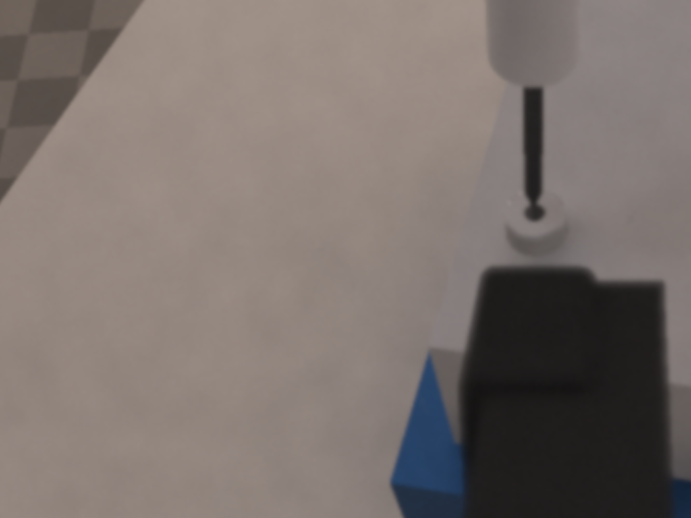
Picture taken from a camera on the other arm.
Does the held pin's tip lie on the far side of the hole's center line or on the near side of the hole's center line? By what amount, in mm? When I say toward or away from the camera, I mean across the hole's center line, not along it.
0.1 mm to the near side
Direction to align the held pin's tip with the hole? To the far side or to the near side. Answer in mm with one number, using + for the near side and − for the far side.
-0.1
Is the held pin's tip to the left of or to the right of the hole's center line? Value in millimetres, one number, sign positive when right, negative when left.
-0.1
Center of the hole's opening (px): (534, 212)
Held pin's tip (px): (533, 207)
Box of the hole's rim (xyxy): [524, 204, 545, 221]
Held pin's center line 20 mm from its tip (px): (533, 116)
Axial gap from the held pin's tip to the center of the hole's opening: 1.6 mm
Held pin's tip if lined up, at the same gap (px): (533, 206)
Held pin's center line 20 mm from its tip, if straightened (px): (521, 117)
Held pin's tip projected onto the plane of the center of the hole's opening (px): (534, 213)
